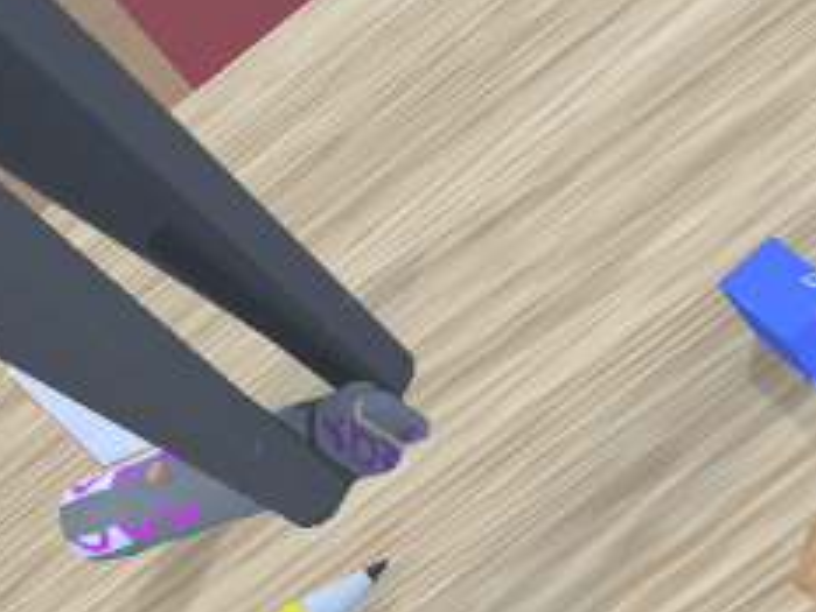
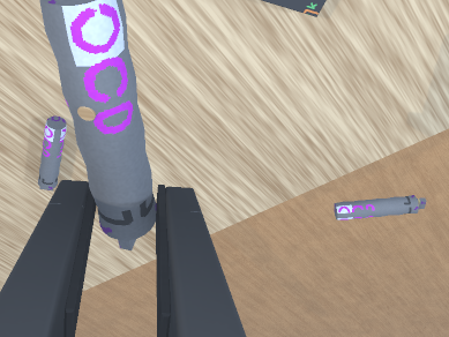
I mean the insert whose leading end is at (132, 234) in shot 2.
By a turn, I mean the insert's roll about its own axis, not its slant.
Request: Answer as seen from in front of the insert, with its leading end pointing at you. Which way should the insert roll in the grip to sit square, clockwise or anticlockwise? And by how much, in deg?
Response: 17° clockwise

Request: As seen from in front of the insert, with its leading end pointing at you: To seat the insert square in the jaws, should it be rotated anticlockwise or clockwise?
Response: clockwise

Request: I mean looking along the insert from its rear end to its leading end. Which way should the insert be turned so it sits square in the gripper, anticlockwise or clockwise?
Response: anticlockwise
